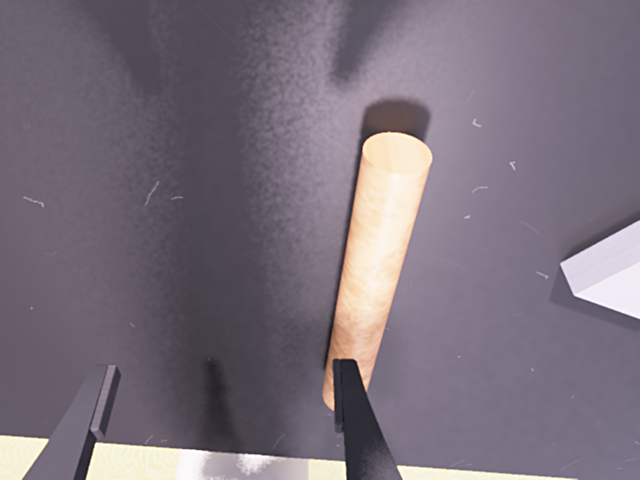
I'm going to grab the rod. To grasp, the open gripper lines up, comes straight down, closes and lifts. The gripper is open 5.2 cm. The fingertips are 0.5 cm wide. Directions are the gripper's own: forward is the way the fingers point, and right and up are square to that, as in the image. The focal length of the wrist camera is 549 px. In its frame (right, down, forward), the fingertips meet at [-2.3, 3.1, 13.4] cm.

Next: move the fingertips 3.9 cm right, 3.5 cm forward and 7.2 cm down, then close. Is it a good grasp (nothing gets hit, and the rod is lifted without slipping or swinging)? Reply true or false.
false

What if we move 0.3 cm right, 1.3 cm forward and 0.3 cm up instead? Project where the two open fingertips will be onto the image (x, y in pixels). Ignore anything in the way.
[139, 318] and [341, 313]

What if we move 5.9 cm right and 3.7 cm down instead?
[354, 430] and [532, 426]

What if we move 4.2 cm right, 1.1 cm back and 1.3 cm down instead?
[291, 429] and [502, 424]

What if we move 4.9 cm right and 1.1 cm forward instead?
[317, 325] and [518, 320]

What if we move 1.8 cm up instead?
[96, 325] and [332, 319]

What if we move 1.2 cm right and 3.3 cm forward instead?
[188, 266] and [370, 262]
